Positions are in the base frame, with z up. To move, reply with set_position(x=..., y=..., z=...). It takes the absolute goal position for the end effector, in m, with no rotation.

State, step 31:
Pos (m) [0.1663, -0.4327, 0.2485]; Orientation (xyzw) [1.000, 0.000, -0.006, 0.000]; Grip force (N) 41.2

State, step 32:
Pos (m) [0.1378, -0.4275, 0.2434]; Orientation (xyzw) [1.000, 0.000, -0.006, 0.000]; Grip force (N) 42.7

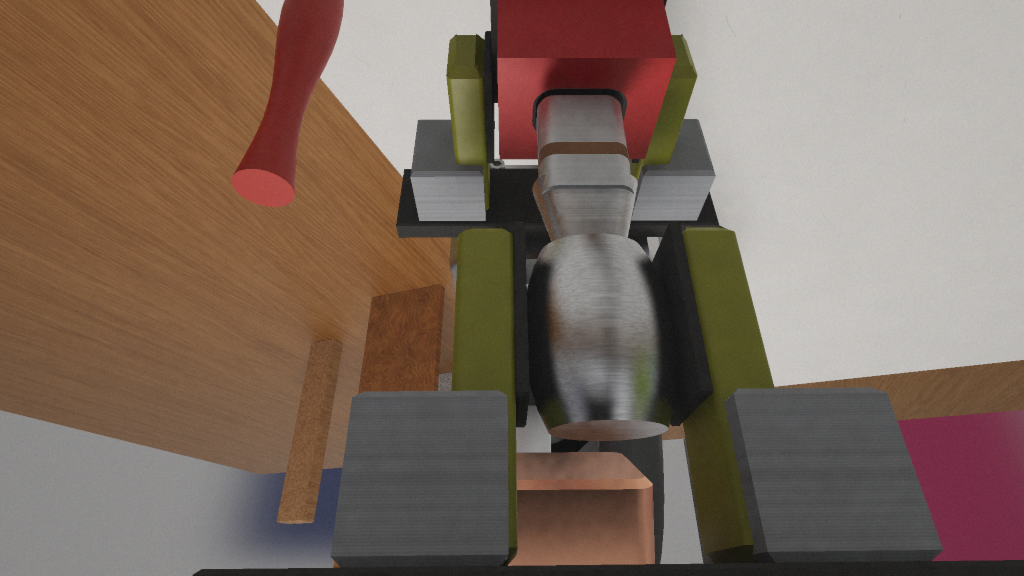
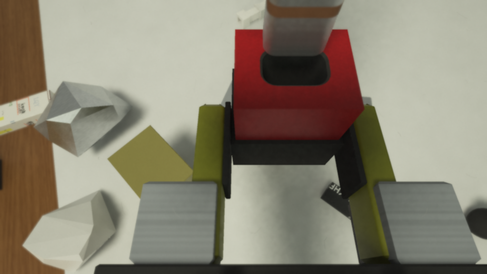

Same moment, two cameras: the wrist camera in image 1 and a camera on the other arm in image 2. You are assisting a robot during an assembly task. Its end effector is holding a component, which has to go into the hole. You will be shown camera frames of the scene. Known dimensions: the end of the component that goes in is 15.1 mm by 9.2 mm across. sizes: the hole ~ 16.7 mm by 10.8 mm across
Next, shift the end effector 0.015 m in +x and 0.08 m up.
set_position(x=0.1528, y=-0.4275, z=0.3234)
